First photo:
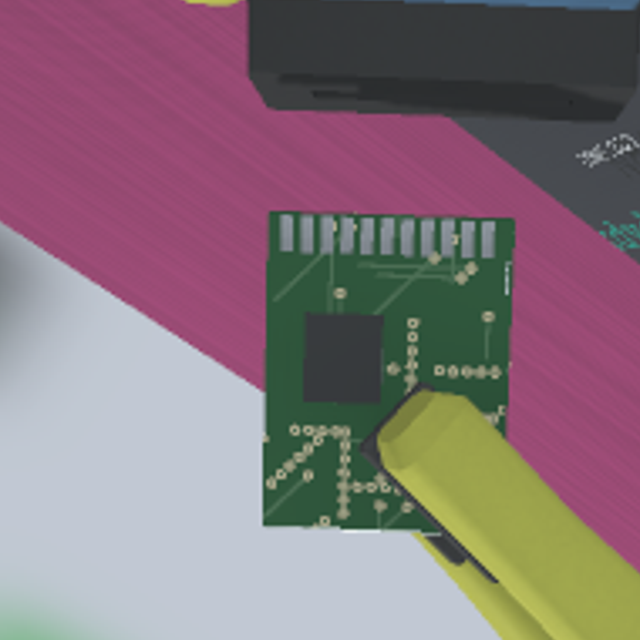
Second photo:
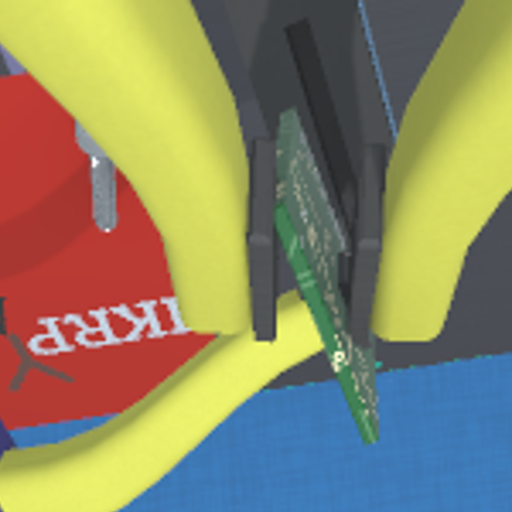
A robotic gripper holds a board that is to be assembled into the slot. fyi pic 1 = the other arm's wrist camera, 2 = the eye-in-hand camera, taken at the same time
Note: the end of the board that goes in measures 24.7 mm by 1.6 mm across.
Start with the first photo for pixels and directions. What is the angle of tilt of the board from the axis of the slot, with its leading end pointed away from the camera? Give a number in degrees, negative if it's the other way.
0.0

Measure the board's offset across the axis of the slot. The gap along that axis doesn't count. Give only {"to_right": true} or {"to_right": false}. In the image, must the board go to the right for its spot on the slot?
{"to_right": true}

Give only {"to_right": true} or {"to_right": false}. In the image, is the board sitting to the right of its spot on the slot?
{"to_right": false}

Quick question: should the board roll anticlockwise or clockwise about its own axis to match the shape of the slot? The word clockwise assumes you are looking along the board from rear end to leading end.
Clockwise

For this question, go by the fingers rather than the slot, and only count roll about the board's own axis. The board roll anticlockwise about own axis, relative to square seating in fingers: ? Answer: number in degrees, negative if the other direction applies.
+25.3

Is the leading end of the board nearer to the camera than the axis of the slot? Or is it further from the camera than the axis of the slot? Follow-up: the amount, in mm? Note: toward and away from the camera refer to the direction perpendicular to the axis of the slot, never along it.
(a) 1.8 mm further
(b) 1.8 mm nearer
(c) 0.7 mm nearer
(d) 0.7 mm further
b

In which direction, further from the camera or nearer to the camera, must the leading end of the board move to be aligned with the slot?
Further
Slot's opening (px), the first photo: (441, 99)
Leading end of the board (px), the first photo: (391, 215)
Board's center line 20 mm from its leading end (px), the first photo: (385, 414)
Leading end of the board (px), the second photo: (329, 221)
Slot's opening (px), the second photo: (332, 143)
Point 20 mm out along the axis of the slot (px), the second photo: (331, 197)
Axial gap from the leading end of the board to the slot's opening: 12.0 mm
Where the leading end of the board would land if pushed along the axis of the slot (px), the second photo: (330, 188)
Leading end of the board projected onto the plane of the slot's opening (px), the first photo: (395, 92)
